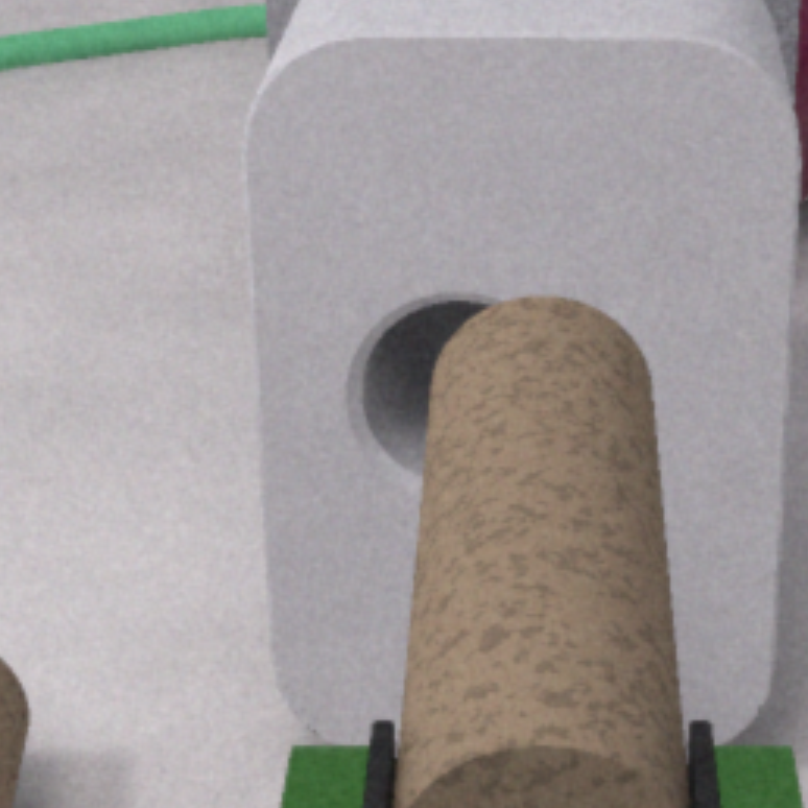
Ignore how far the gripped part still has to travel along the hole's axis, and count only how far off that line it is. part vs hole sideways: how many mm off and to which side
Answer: 7.3 mm, right
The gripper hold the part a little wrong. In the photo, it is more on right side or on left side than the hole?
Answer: Right side
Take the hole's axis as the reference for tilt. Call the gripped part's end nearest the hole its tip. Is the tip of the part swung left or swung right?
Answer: It's swung left.
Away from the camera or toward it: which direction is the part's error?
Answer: Toward the camera.
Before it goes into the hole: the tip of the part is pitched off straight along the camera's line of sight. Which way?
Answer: Toward the lens
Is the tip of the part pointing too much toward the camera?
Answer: Yes
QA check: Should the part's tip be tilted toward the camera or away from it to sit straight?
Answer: The tip should be tilted 2.6° away from the camera.
